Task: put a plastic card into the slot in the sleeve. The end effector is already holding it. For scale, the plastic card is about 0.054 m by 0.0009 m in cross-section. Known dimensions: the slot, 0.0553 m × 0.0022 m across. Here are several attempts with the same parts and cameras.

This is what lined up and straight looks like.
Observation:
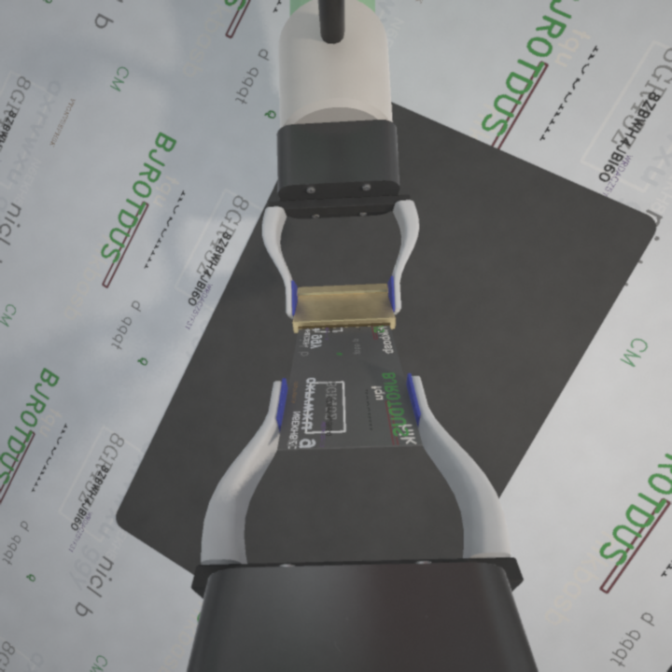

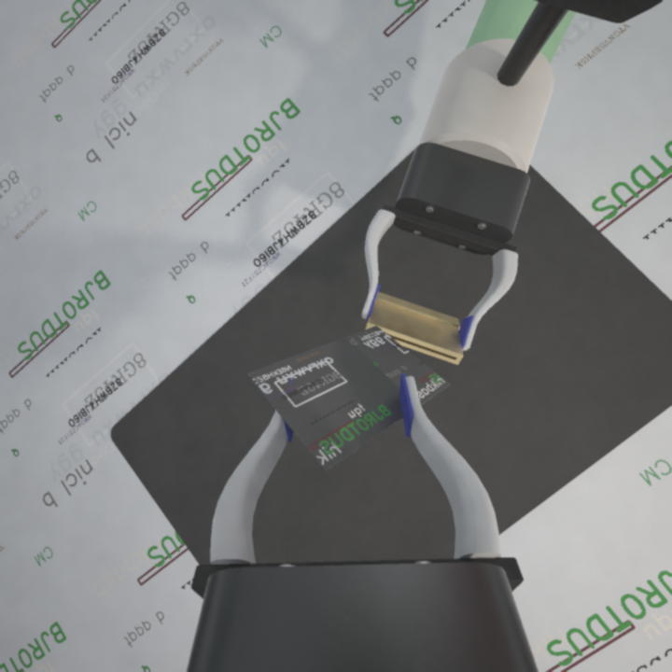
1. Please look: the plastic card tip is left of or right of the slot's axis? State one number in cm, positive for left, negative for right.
+0.10
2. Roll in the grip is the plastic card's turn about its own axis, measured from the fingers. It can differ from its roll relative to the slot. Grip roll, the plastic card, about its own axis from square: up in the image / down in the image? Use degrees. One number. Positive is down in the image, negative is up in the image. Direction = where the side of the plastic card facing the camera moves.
+23.7
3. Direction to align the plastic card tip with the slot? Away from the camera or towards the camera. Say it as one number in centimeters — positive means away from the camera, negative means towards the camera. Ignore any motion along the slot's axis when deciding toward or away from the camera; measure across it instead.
+0.55
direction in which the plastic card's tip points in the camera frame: [0.73, -0.26, 0.63]

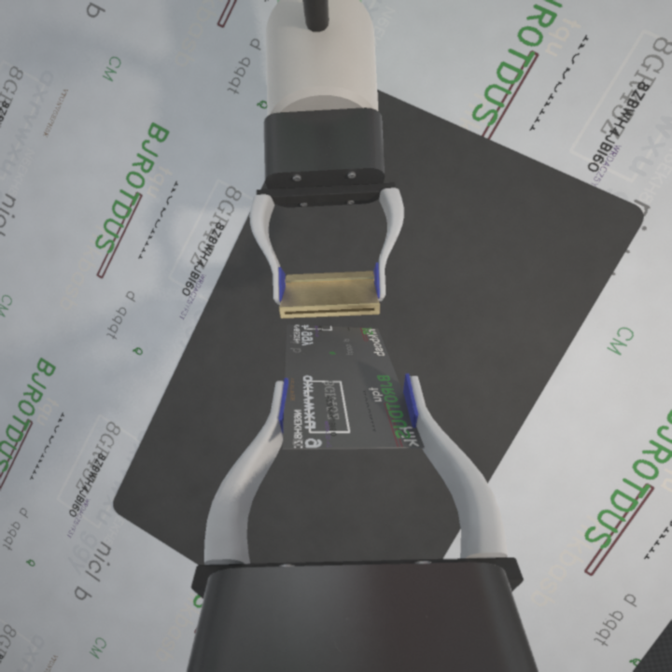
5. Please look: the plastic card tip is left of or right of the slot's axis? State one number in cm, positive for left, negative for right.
-0.24
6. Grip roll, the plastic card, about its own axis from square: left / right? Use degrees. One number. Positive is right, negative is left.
+9.4
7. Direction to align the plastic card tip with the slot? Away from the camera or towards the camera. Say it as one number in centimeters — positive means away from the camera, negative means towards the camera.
-0.40
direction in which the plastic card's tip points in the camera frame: [-0.10, -0.55, 0.83]

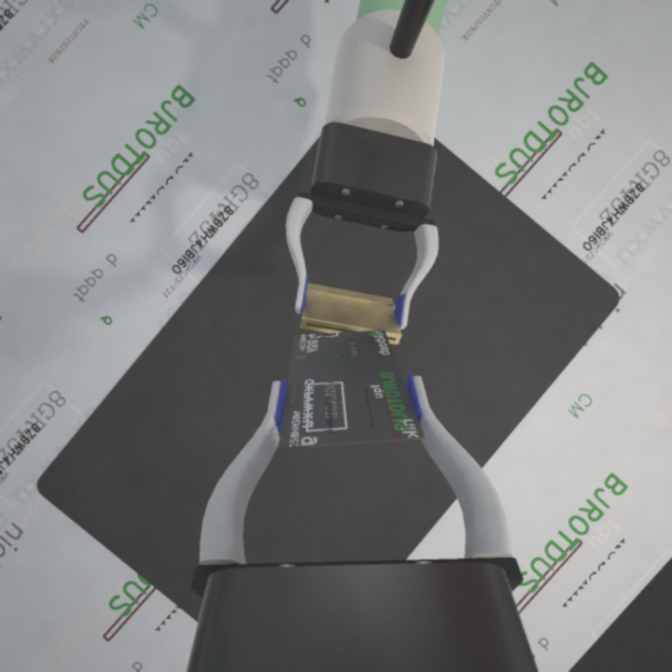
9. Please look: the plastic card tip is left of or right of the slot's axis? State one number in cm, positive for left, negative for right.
+0.71
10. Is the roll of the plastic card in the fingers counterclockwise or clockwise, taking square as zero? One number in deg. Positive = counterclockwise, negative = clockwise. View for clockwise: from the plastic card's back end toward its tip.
+0.1
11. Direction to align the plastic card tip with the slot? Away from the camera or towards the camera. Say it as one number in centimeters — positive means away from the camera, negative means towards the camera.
+0.08
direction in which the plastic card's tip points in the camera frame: [-0.04, -0.48, 0.88]

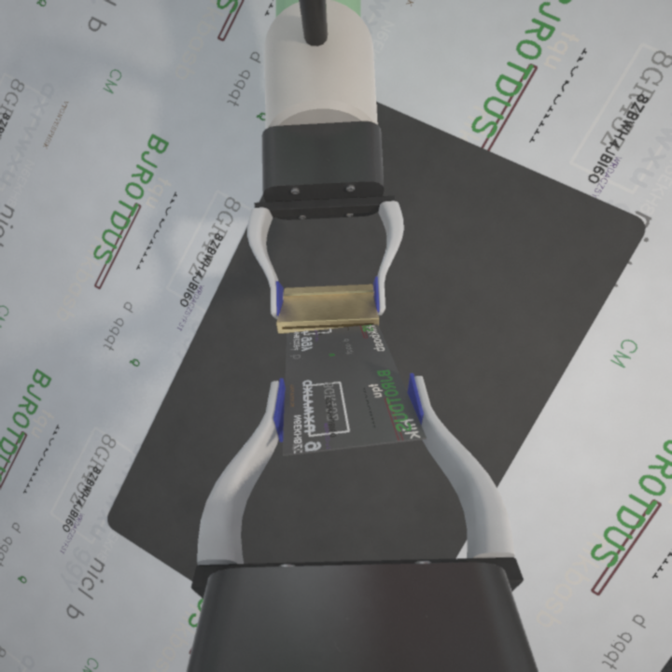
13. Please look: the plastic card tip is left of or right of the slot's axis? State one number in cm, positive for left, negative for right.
-0.30
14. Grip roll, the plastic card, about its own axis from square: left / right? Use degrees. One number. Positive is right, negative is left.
0.0
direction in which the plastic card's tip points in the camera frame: [-0.11, -0.53, 0.84]

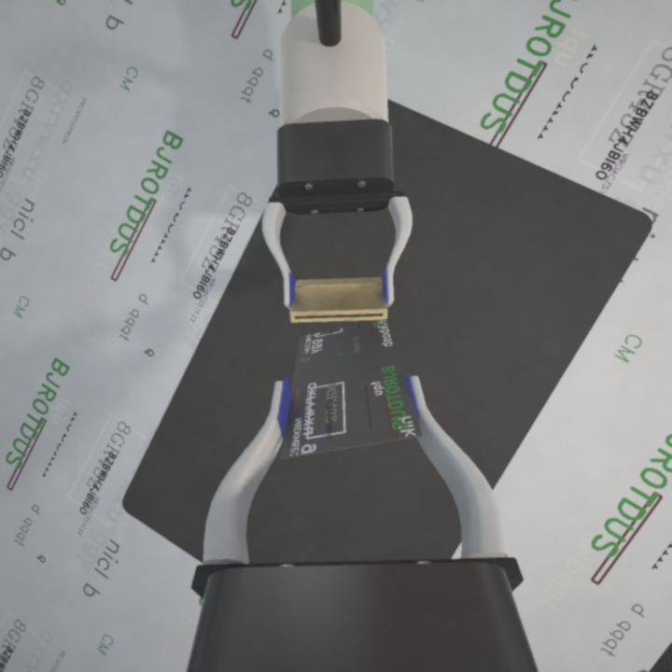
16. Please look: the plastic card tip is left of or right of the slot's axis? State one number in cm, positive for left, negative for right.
-0.35
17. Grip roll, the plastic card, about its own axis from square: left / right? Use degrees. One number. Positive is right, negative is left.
-11.0
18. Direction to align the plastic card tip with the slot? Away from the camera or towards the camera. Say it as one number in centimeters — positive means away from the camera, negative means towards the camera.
0.00
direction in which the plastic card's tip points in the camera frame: [0.00, -0.54, 0.84]

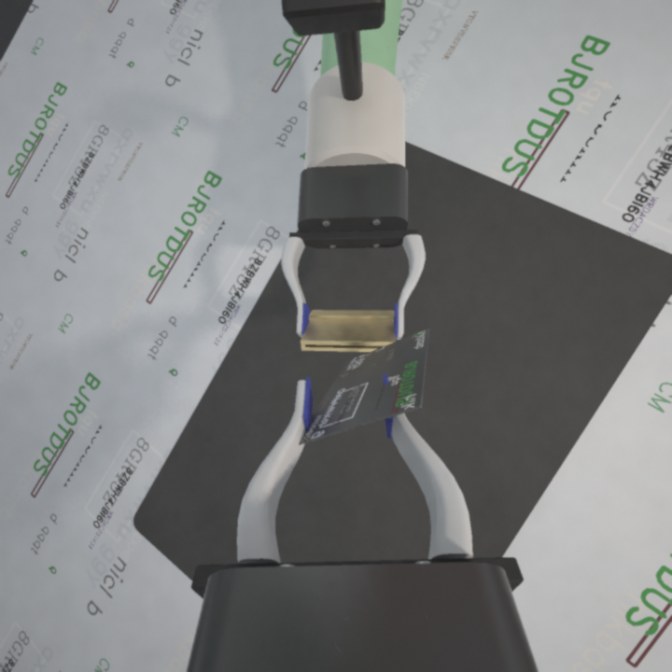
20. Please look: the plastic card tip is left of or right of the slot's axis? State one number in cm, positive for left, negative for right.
-2.39
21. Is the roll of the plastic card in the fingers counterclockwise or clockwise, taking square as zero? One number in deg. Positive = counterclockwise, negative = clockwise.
+26.3
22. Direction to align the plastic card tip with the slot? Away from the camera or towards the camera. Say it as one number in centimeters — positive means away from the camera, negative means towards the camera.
+0.73
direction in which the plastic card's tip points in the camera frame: [0.29, -0.32, 0.90]

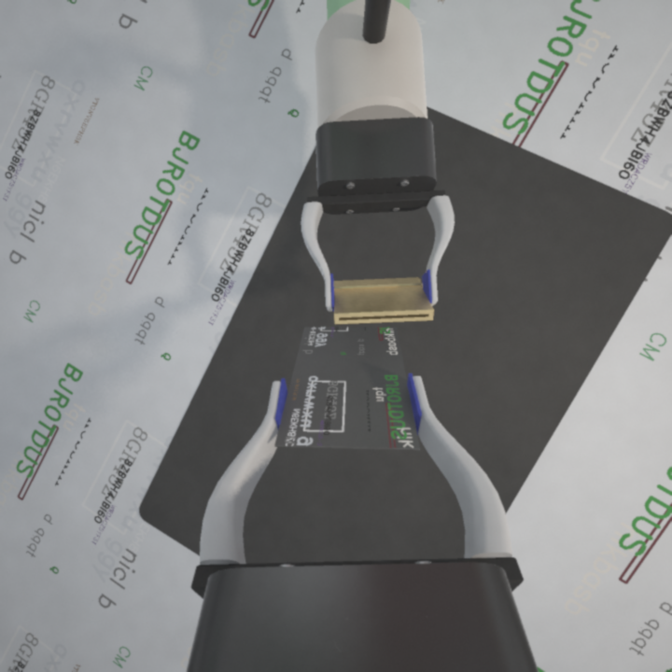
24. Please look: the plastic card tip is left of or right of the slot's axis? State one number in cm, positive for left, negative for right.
+2.08
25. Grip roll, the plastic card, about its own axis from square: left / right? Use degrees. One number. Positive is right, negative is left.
+0.9
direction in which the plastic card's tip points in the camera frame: [0.05, -0.54, 0.84]
